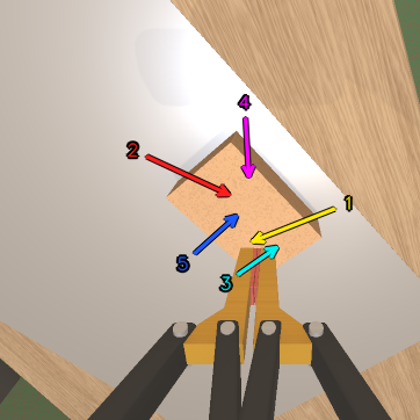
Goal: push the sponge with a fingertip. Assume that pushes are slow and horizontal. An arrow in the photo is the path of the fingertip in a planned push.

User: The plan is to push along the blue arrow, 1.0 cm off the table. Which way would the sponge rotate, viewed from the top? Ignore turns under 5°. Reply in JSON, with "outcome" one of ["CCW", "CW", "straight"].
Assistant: {"outcome": "straight"}
